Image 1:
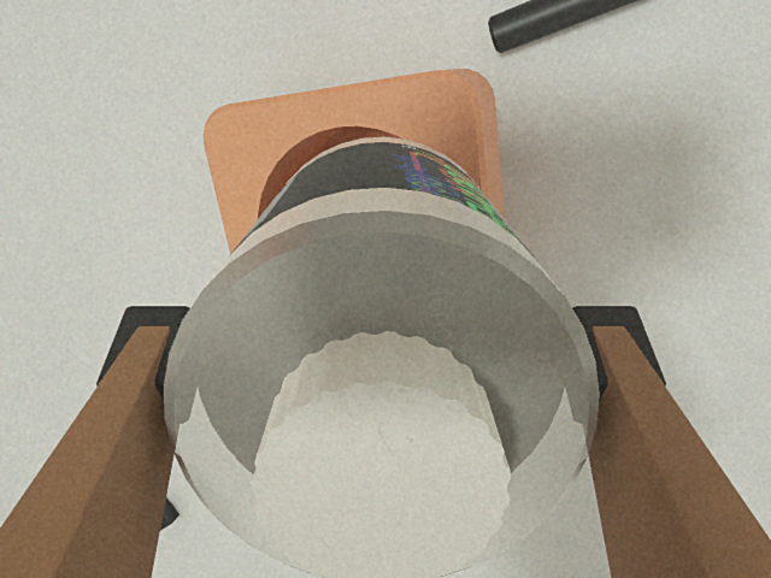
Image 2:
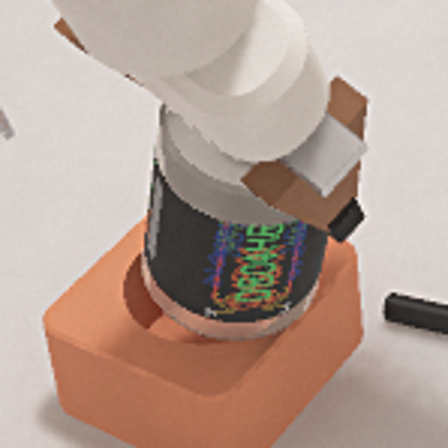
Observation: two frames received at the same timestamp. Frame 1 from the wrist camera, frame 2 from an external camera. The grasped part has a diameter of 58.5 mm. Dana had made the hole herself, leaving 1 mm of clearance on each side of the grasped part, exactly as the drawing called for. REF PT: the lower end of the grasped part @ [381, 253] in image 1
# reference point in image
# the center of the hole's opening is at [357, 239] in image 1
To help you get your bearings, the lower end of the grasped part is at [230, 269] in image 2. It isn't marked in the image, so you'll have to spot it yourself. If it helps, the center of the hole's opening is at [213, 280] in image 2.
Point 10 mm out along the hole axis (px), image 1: [345, 249]
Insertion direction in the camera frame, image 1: [0.27, -0.36, 0.89]
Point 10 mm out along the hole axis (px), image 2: [209, 258]
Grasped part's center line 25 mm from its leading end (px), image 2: [238, 223]
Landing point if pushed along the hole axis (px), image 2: [233, 292]
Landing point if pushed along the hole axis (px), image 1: [391, 242]
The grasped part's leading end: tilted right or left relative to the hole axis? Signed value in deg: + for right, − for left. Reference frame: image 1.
-16
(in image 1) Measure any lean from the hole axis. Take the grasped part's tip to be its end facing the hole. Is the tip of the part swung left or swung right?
It's swung left.
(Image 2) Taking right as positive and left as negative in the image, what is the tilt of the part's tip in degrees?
-10°
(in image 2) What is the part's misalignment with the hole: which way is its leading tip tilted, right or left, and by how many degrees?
Left, 10 degrees
